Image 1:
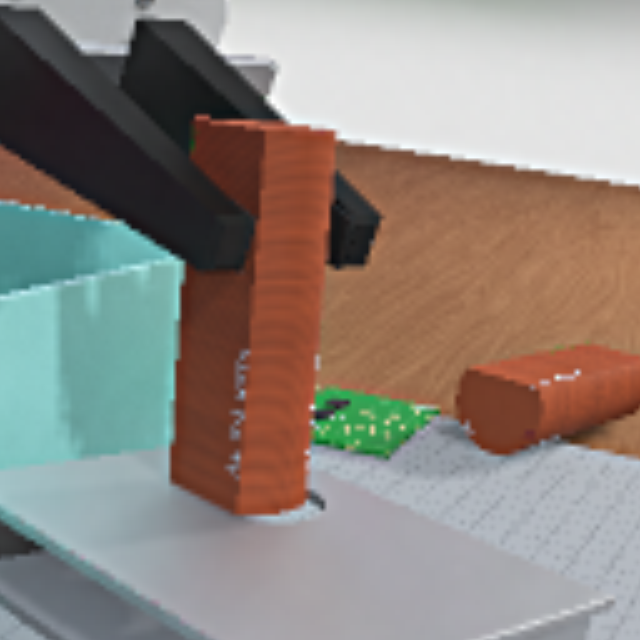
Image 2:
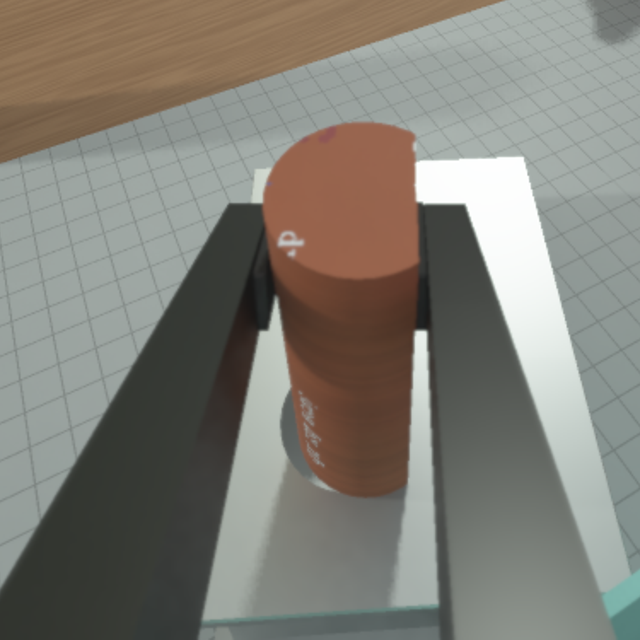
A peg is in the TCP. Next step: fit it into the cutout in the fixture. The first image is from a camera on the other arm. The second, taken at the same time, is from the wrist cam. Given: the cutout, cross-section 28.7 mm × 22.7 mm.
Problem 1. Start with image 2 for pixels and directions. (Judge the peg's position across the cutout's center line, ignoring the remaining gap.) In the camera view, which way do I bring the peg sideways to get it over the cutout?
To the left

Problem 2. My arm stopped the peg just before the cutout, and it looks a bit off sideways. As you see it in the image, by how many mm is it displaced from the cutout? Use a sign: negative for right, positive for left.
-3.3 mm

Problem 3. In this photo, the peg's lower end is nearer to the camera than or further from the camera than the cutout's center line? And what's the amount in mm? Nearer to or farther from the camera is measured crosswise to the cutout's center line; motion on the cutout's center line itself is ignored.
1.7 mm nearer

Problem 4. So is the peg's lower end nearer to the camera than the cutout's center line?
yes

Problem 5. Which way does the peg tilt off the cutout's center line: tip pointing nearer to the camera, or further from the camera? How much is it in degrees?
3° further

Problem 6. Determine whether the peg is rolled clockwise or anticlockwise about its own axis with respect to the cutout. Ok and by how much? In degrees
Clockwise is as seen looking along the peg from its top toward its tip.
3° clockwise

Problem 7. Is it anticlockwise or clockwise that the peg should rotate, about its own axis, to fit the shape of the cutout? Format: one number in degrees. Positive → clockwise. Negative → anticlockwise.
-3

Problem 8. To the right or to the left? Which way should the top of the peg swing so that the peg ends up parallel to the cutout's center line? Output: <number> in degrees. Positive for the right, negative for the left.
0

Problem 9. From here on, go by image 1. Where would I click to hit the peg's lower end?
(235, 493)

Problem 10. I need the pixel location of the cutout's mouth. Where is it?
(253, 497)

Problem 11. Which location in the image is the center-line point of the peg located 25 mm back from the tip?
(243, 368)

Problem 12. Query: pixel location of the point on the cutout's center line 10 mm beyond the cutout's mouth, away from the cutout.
(258, 449)

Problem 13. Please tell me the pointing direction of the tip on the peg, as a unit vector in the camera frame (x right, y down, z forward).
[-0.09, 0.98, 0.19]

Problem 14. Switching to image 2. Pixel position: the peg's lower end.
(367, 421)

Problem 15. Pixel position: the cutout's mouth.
(351, 416)

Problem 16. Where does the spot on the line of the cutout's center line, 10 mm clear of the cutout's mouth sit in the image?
(349, 390)

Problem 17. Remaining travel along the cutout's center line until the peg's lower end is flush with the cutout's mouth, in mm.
0.8 mm

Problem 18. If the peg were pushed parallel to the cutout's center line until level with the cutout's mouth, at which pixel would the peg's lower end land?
(367, 423)

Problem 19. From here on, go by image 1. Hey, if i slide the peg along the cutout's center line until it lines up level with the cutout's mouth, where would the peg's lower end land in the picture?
(234, 497)
